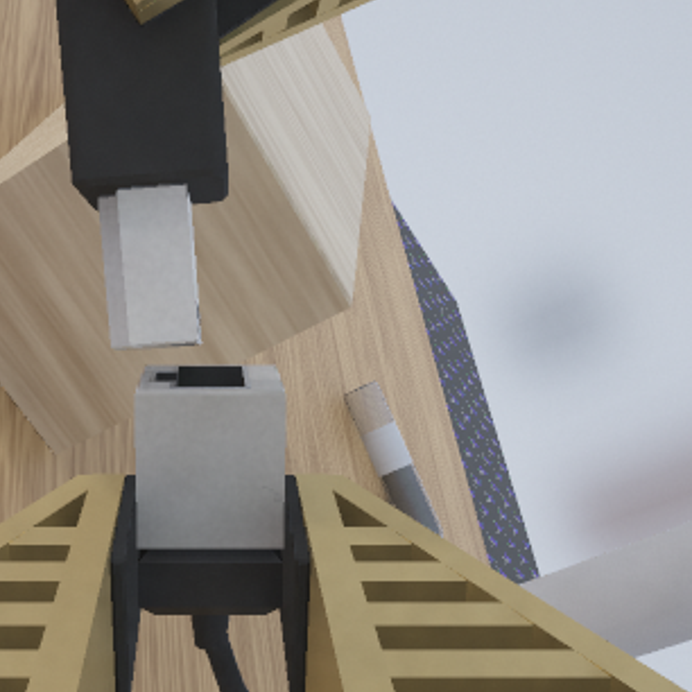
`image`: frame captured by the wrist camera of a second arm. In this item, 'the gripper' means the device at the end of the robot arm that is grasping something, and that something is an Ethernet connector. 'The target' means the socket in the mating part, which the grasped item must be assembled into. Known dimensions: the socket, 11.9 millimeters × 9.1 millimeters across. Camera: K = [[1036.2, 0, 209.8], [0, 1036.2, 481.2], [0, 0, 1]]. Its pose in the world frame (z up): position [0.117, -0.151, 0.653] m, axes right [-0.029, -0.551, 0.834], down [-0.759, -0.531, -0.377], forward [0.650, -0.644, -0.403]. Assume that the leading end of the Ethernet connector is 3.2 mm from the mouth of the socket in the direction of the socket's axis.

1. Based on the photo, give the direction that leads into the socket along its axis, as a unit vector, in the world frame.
[-0.55, -0.69, -0.47]
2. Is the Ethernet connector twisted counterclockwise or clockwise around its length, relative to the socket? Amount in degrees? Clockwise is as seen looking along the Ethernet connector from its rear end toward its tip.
clockwise, 1 degree
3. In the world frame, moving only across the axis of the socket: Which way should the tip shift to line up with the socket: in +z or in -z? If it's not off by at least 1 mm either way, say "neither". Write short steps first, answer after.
Move right ≈ 4.3 mm, along [-0.01, -0.56, 0.83]
Move away from the camera ≈ 0.6 mm, along [0.84, -0.46, -0.30]
z: 4.3 × 0.83 + 0.6 × -0.3 = 3.4 mm
=> +z
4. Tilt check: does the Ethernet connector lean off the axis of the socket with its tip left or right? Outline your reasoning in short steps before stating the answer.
Tip at (167, 346)
20 mm back along its center line: (151, 143)
If it were straight, that would be at (165, 138)
The difference has a component of 15.2 px left
At about 10.24 px/mm, that's 15.2 / 10.24 = 1.5 mm
Its rear end leans asin(1.5 / 20) = 4° that way, so its tip points right
=> right
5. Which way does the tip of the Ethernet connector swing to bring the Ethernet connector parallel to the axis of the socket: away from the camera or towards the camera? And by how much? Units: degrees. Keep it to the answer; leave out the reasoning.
away, 10 degrees
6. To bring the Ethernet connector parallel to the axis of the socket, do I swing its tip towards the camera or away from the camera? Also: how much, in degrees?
away, 10 degrees
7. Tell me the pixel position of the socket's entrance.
(210, 376)
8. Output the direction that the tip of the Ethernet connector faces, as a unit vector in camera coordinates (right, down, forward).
[0.08, 0.99, 0.11]
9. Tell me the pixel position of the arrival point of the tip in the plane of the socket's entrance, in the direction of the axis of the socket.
(168, 377)
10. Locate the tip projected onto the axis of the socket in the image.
(210, 345)
